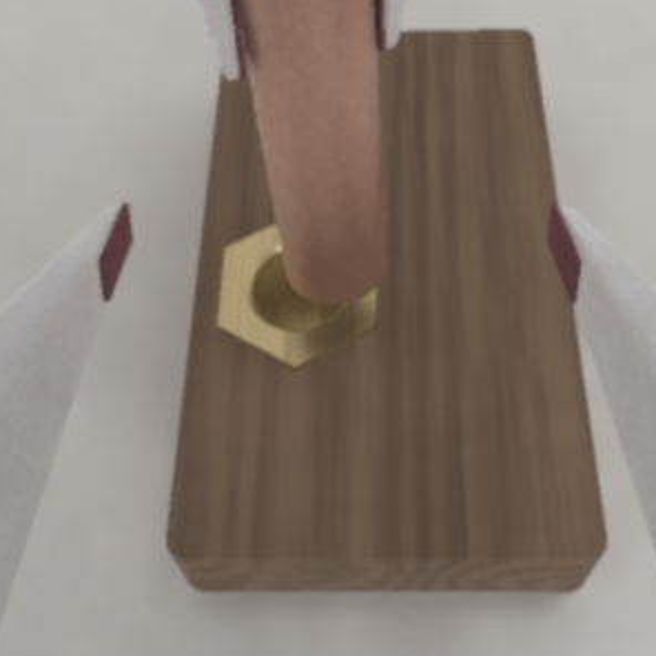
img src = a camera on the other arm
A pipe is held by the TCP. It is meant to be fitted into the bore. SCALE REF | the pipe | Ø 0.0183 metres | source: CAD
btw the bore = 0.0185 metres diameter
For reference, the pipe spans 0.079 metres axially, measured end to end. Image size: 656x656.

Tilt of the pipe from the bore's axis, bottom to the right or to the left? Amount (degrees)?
Right, 1 degree
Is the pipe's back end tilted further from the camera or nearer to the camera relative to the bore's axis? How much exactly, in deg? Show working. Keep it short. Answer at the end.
If it were straight, the pipe would be seen about 32° from end-on
It's seen about 36° from end-on
Its back end leans 36 - 32 = 4° further from the camera, so its bottom points nearer to the camera
Answer: Further, 4 degrees
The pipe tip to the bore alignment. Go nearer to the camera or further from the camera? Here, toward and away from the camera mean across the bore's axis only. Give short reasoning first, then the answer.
Bottom at (335, 262), bore at (298, 285)
Gap along the axis ≈ 13.5 mm
Pushed straight in, it lands at (338, 299)
Its miss has a component of 19.1 px nearer to the camera
Scale that way ≈ 4.51 px/mm
Offset = 19.1 / 4.51 = 4.2 mm
Answer: Further
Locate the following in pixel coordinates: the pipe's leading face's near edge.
(340, 304)
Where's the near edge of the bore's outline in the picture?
(302, 327)
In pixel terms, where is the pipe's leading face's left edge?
(285, 268)
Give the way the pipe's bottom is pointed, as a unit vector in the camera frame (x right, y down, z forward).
[0.06, 0.65, 0.76]
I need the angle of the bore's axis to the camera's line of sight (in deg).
31 degrees
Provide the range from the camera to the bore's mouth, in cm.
18.8 cm
